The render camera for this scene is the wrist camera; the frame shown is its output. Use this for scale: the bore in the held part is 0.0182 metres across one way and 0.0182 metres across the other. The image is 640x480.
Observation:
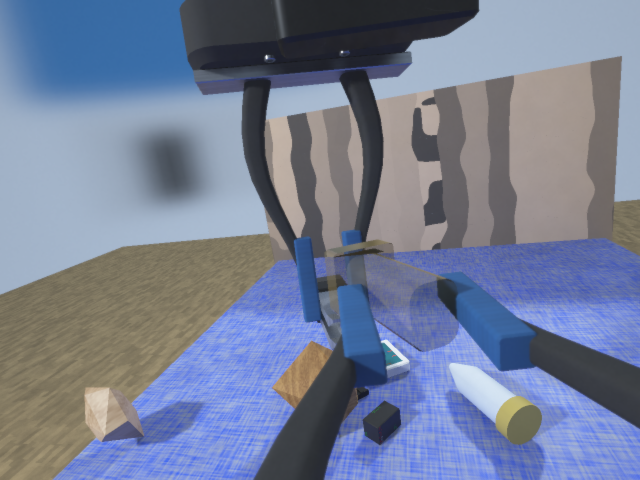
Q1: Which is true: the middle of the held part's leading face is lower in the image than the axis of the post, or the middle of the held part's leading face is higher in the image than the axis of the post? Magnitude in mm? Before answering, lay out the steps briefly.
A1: Leading end at (355, 274), post at (348, 330)
Gap along the axis ≈ 15.0 mm
Pushed straight on, it lands at (347, 266)
Its miss has a component of 64.2 px up in the image
Scale that way ≈ 2.18 px/mm
Offset = 64.2 / 2.18 = 29.4 mm
So: 29.4 mm higher

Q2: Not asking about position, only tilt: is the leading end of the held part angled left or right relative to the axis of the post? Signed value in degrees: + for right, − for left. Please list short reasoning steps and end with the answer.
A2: Leading end at (355, 274)
30 mm back along its center line: (398, 296)
If it were straight, that would be at (378, 295)
The difference has a component of 20.4 px right
At about 3.02 px/mm, that's 20.4 / 3.02 = 6.8 mm
Its back end leans asin(6.8 / 30) = 13° that way, so its leading end points left
So: -13

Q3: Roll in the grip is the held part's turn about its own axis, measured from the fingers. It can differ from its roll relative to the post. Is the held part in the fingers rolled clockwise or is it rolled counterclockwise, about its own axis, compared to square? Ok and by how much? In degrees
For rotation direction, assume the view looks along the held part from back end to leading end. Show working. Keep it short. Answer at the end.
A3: Across its leading end, its midline runs from (352, 244) to (358, 303)
Square in the fingers, that would run from (352, 244) to (359, 303)
So it's rolled about 1° clockwise
So: 1 degree clockwise

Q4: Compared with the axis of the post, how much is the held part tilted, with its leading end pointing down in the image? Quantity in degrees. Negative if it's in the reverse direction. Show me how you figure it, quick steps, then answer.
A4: Leading end at (355, 274)
30 mm back along its center line: (398, 296)
If it were straight, that would be at (378, 295)
The difference has a component of 2.1 px down in the image
At about 3.04 px/mm, that's 2.1 / 3.04 = 0.7 mm
Its back end leans asin(0.7 / 30) = 1° that way, so its leading end points up in the image
So: -1

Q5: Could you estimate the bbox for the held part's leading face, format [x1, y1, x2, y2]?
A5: [323, 238, 385, 311]

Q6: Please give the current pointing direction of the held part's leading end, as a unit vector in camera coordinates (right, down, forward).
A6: [-0.36, -0.14, 0.92]

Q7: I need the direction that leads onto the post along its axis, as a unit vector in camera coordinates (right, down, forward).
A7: [-0.14, -0.13, 0.98]

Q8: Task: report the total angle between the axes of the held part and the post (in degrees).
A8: 13
